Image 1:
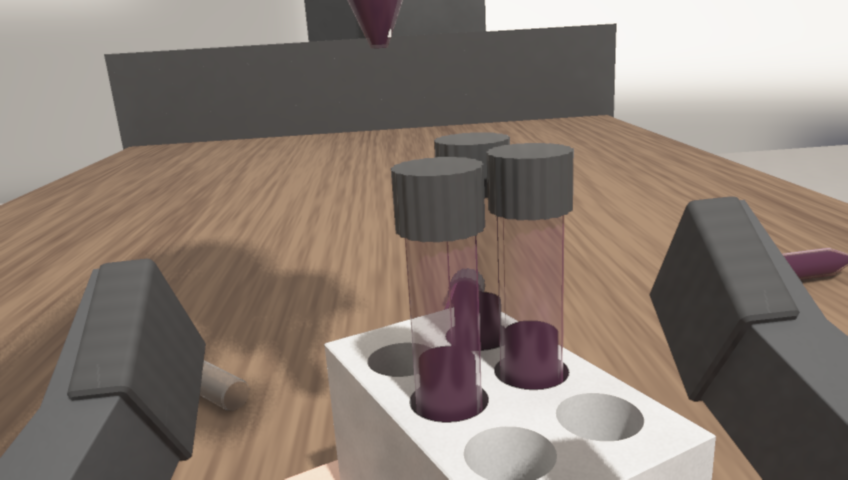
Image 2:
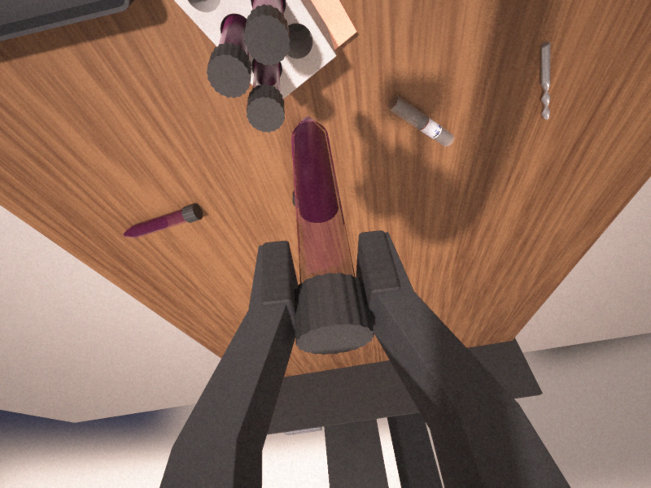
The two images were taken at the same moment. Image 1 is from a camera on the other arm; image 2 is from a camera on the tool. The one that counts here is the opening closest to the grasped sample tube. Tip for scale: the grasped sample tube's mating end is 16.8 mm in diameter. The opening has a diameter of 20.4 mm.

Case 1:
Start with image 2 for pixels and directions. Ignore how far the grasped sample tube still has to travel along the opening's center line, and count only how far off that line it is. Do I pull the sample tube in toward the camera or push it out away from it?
Pull it in toward the camera, 4.5 mm.
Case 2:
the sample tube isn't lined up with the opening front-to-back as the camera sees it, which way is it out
back, away from the camera
